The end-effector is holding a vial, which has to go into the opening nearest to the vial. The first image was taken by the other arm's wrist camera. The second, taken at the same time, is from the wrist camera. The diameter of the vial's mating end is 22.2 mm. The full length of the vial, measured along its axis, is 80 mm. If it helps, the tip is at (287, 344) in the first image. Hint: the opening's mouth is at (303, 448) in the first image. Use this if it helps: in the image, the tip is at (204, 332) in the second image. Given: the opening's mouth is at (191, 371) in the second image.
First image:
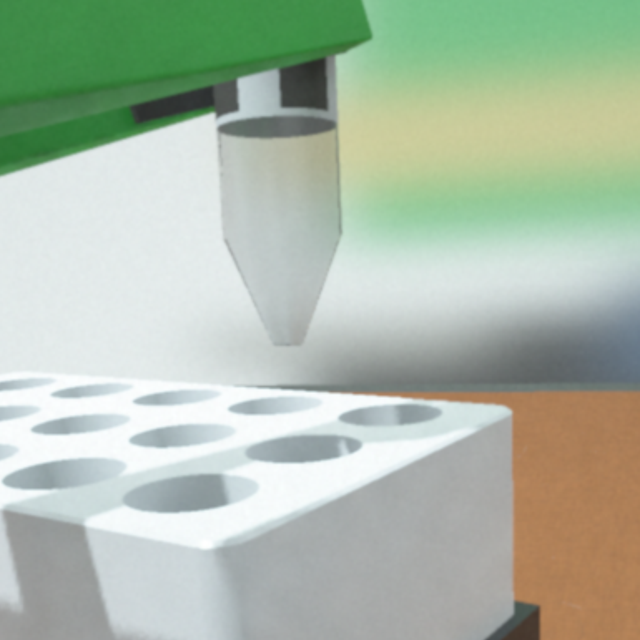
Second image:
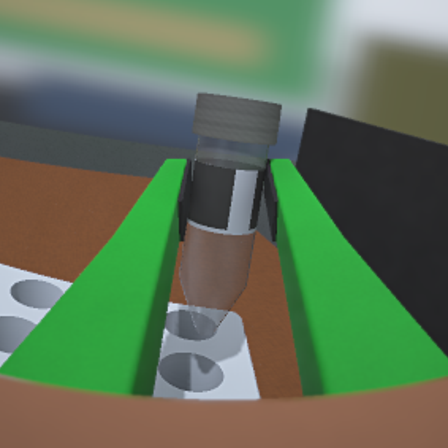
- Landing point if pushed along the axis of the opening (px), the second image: (194, 378)
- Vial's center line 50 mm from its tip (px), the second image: (226, 191)
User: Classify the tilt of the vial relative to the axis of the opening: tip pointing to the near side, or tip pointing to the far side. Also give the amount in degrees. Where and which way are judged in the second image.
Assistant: Near side, 5.0 deg
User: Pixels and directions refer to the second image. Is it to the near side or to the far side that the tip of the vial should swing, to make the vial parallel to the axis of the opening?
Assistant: Far side
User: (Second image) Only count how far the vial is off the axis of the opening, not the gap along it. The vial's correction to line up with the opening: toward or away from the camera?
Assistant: Away
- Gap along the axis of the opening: 21 mm
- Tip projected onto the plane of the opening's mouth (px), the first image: (296, 453)
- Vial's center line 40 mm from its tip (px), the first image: (277, 123)
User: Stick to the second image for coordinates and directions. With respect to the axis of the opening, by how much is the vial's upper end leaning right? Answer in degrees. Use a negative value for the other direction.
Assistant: -3.2
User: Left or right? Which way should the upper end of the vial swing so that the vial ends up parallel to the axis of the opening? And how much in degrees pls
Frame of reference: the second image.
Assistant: Right, 3.2 deg
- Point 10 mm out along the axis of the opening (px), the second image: (195, 350)
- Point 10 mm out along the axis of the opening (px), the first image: (300, 399)
